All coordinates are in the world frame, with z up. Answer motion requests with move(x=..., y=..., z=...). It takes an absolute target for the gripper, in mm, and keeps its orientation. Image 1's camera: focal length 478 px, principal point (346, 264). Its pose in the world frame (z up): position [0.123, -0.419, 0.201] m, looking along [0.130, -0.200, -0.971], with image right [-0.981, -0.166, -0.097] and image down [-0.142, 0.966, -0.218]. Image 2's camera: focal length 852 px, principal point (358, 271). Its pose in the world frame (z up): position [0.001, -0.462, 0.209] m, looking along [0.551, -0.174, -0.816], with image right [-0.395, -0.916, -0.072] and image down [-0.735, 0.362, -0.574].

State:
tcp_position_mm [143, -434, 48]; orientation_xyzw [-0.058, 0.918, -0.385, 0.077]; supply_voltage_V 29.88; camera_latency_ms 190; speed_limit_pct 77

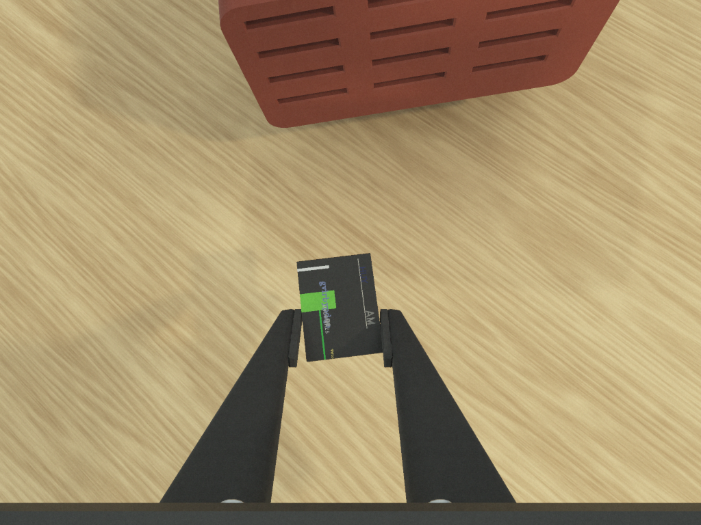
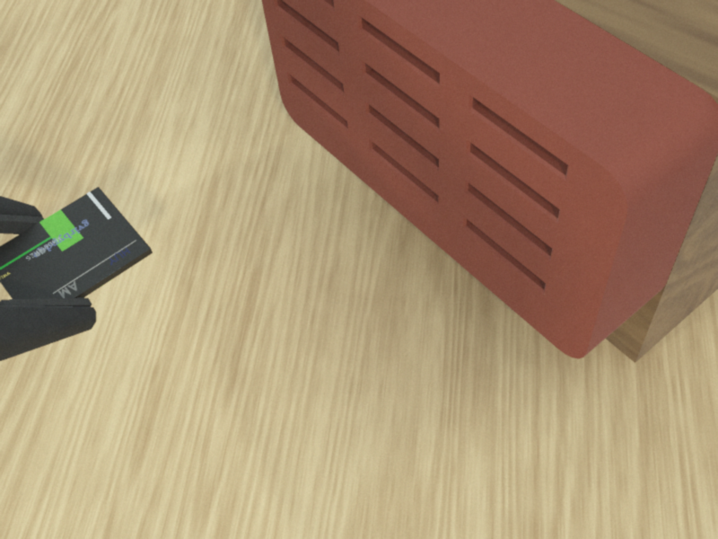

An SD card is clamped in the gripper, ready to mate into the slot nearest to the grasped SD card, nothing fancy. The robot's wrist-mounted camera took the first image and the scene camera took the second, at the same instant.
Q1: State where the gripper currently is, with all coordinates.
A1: [143, -434, 48]

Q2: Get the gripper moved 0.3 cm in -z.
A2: move(x=143, y=-434, z=45)
